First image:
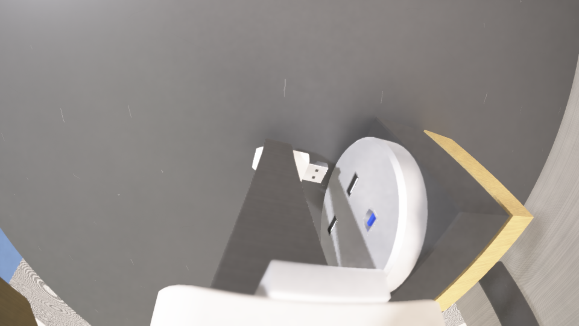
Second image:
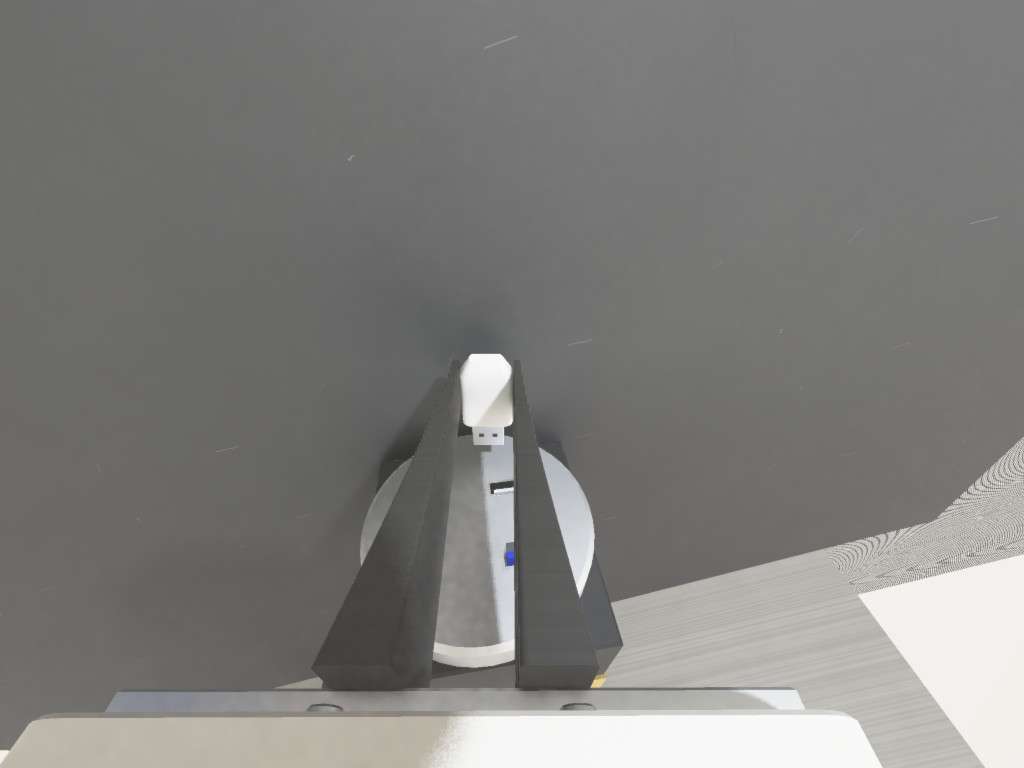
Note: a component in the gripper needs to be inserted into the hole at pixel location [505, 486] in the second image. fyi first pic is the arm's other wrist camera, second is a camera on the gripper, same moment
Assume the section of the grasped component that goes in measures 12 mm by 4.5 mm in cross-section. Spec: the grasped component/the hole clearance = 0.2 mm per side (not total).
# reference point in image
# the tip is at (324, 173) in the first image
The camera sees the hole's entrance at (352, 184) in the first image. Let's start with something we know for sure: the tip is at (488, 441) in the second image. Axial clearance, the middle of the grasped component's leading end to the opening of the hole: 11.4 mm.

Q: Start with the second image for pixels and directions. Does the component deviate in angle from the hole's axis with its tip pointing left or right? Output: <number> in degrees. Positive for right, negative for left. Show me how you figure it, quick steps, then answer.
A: Tip at (488, 441)
30 mm back along its center line: (486, 382)
If it were straight, that would be at (485, 385)
The difference has a component of 1.0 px right
At about 2.88 px/mm, that's 1.0 / 2.88 = 0.3 mm
Its back end leans asin(0.3 / 30) = 1° that way, so its tip points left
Final answer: -1

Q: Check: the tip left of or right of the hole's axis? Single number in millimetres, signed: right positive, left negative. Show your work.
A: Tip at (488, 441), hole at (505, 486)
Gap along the axis ≈ 11.4 mm
Pushed straight in, it lands at (489, 458)
Its miss has a component of 15.0 px left
Scale that way ≈ 2.47 px/mm
Offset = 15.0 / 2.47 = 6.1 mm
Final answer: -6.1

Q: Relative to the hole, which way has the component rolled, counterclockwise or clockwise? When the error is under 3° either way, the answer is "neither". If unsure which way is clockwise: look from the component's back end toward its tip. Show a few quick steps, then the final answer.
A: Across its tip, its midline runs from (473, 441) to (503, 441)
Matched to the hole, that would run from (473, 442) to (503, 439)
So it's rolled about 8° clockwise
Final answer: Clockwise

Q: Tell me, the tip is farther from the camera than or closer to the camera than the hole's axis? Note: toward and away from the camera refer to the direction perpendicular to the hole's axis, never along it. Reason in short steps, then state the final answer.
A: The second image: tip at (488, 441), hole at (505, 486)
The first image: tip at (324, 173), hole at (352, 184)
Let g be the gap along the axis, d the offset away from the second image's camera, and s the offset to the right in the second image
s ≈ -6.1 mm
In the second image it looks 17.7 mm out along the axis: 0.54 g + 0.84 d + 0.03 s = 17.7
In the first image it looks 16.9 mm out along the axis: 0.88 g + 0.37 d - 0.29 s = 16.9
Solving: g = 11.3 mm, d = 14.0 mm
Final answer: Farther

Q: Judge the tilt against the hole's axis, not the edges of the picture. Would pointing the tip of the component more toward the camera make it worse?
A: Yes
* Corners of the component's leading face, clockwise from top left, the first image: (327, 163), (328, 168), (320, 183), (320, 178)
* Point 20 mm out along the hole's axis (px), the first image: (317, 179)
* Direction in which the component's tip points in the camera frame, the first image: [0.96, 0.21, 0.18]
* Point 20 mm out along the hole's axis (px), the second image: (505, 455)
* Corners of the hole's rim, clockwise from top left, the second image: (489, 483), (520, 479), (522, 490), (490, 494)
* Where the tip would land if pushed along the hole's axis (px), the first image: (341, 176)
